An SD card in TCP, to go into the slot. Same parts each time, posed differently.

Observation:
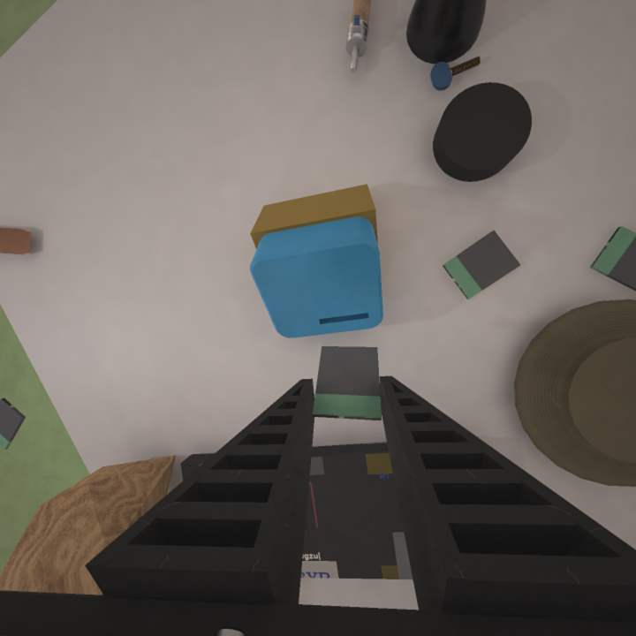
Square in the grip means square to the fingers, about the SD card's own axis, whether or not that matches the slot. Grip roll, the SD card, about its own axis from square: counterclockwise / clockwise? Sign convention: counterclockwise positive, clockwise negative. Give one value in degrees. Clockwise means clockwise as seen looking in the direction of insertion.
0

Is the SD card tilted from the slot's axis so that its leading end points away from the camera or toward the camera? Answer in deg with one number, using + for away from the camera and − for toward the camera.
-1
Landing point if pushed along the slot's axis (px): (346, 311)

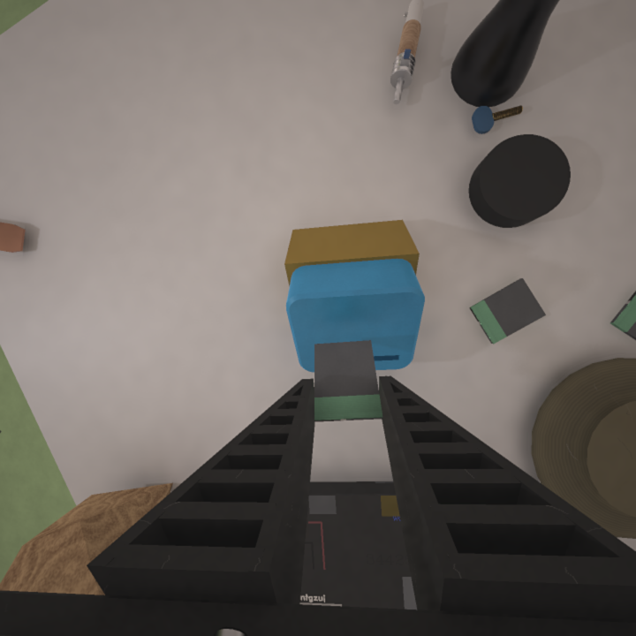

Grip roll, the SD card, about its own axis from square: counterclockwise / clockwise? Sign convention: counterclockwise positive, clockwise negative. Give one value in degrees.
0

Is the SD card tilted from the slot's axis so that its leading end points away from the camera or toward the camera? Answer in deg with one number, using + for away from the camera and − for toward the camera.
-11
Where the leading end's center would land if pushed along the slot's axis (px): (341, 329)

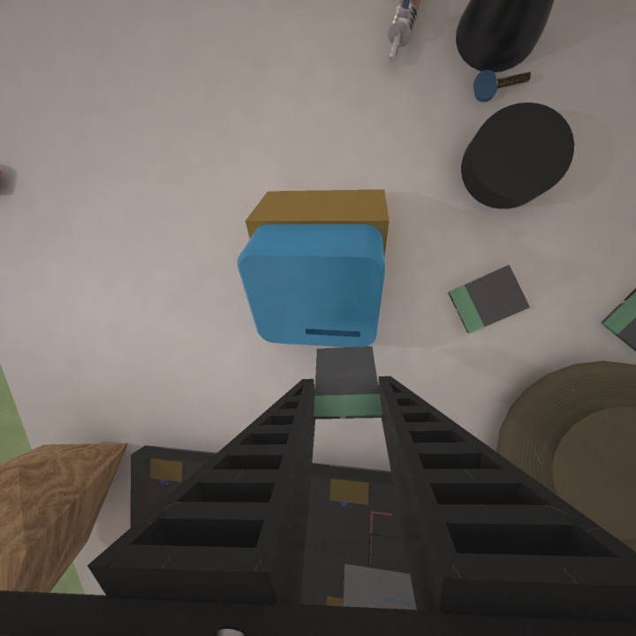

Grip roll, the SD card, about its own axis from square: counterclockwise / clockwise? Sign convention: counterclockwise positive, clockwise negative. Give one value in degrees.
0

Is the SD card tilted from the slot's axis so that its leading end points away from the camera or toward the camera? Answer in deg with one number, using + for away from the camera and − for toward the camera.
1
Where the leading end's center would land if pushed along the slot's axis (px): (345, 333)

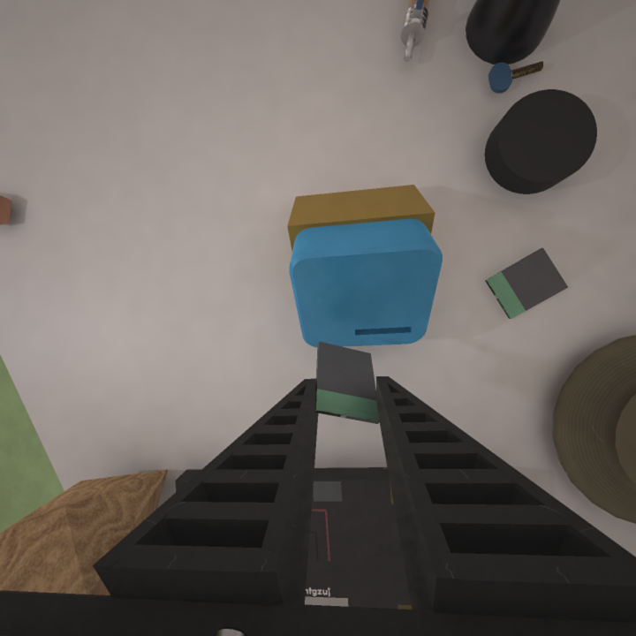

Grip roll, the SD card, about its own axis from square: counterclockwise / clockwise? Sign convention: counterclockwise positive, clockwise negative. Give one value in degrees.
-23

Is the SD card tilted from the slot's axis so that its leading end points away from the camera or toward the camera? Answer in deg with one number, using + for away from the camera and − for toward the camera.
0
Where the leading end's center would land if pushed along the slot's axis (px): (343, 332)

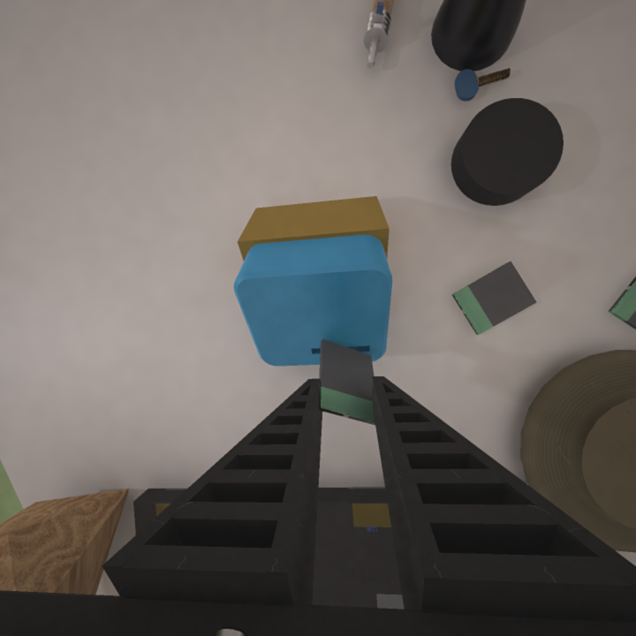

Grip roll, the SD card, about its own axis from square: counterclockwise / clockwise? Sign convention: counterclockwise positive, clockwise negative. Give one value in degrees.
-31

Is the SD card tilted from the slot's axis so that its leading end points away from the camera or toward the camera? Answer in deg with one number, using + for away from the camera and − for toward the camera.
0
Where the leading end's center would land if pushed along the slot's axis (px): (346, 348)

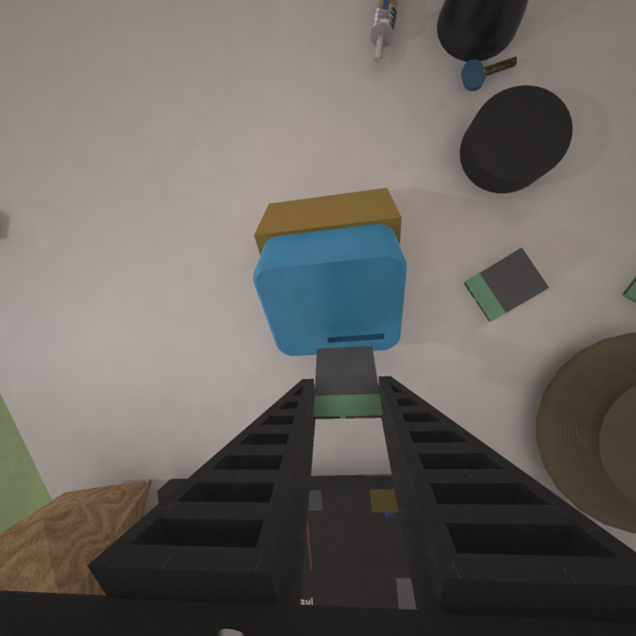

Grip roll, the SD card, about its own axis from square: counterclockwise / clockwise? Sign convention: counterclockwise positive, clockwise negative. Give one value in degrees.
0

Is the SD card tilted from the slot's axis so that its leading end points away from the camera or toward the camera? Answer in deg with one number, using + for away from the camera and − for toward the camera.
0
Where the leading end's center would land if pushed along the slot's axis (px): (343, 338)

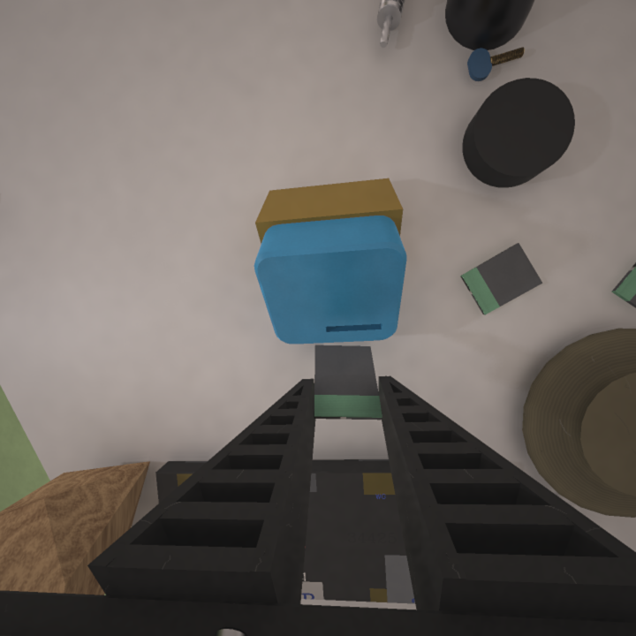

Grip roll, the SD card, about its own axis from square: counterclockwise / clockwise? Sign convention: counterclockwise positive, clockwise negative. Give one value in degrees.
-8

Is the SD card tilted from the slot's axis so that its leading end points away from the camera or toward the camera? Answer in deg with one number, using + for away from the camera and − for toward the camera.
-1
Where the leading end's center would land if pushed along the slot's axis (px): (341, 328)

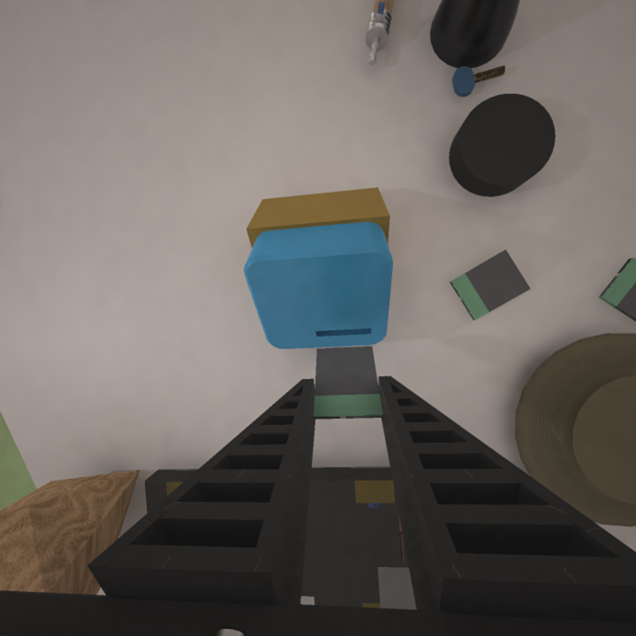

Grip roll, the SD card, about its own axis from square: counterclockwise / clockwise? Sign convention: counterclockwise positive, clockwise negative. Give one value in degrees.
0

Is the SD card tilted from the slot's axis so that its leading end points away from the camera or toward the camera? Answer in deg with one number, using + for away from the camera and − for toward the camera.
0
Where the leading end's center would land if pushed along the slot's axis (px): (343, 332)
